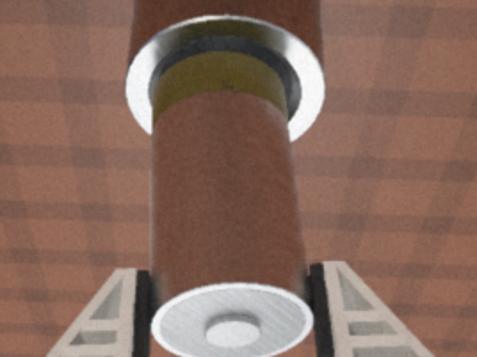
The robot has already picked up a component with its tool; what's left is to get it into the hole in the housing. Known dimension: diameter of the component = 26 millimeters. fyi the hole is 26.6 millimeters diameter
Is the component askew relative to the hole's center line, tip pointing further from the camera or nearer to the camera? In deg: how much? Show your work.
If it were straight, the component would be seen about 46° from end-on
It's seen about 46° from end-on
Its rear end leans 46 - 46 = 0°
Final answer: 0 degrees
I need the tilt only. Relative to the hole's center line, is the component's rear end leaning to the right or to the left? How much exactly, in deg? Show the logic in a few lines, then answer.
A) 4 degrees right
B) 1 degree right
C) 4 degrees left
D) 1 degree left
Tip at (218, 100)
50 mm back along its center line: (232, 327)
If it were straight, that would be at (210, 328)
The difference has a component of 21.5 px to the right
At about 6.27 px/mm, that's 21.5 / 6.27 = 3.4 mm
Its rear end leans asin(3.4 / 50) = 4° that way, so its tip points to the left
Final answer: A
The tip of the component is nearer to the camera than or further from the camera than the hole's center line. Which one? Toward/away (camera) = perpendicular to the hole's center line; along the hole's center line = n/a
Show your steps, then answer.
Tip at (218, 100), hole at (224, 95)
Gap along the axis ≈ 2.6 mm
Pushed straight in, it lands at (218, 91)
Its miss has a component of 4.5 px nearer to the camera
Scale that way ≈ 3.62 px/mm
Offset = 4.5 / 3.62 = 1.2 mm
Final answer: Nearer
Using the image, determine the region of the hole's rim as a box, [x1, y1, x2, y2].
[157, 44, 292, 140]
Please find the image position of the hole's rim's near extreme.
(226, 44)
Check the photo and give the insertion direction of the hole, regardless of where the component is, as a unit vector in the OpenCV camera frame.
[0.04, -0.83, 0.56]
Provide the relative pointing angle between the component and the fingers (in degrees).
6 degrees
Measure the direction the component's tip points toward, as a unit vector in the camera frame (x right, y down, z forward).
[-0.03, -0.82, 0.57]
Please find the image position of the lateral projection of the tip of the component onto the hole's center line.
(224, 105)
